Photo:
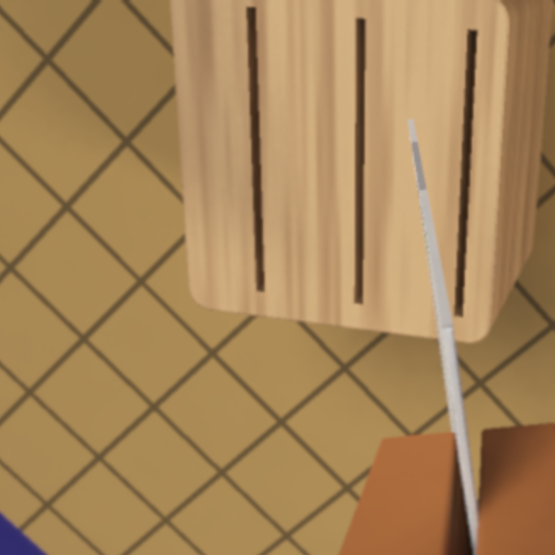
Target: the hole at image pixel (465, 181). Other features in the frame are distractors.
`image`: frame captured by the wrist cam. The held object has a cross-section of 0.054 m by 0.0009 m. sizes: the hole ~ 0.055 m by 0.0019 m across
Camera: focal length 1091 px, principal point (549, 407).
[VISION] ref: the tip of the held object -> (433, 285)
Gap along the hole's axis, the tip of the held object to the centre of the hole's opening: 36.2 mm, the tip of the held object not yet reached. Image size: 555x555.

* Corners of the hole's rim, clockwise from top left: (467, 31), (477, 32), (463, 315), (454, 313)
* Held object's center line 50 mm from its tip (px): (456, 423)
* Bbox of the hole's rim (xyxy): [454, 31, 477, 315]
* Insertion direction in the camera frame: [0.14, -0.41, 0.90]
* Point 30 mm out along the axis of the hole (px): (427, 222)
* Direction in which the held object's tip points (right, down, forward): [-0.15, -0.43, 0.89]
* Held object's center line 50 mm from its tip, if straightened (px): (339, 415)
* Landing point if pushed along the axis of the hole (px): (477, 226)

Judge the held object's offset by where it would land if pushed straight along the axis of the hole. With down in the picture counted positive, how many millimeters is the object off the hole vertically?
8.8 mm

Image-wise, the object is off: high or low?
Low

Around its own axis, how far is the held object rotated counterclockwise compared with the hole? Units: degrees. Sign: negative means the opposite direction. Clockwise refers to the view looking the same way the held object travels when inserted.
+10

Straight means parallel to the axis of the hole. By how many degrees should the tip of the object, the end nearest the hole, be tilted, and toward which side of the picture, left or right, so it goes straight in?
16° to the right

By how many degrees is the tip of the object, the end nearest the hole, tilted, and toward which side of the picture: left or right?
16° to the left

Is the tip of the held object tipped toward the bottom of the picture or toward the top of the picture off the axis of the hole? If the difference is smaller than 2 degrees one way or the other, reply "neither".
neither

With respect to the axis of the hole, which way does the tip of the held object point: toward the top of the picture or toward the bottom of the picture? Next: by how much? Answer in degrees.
Up, 1 degree

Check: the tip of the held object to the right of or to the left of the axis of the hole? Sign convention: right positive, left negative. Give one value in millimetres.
+2.1
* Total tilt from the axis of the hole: 16 degrees
